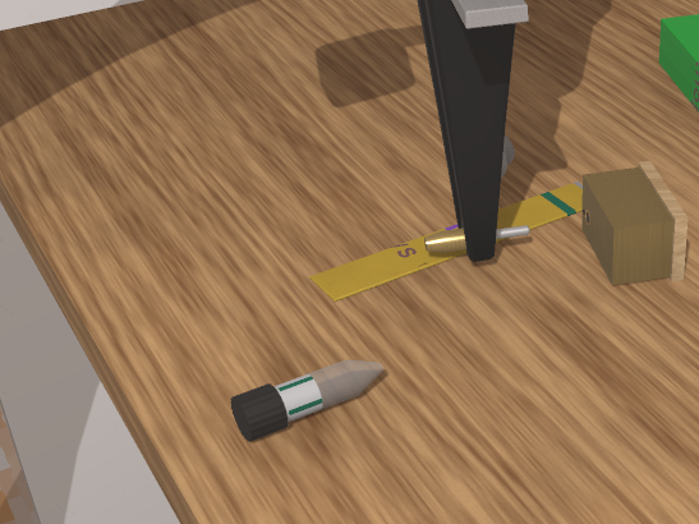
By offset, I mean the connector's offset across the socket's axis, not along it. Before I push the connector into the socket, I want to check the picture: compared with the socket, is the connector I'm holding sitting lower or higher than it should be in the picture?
lower
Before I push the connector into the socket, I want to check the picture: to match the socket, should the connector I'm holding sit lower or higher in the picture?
higher
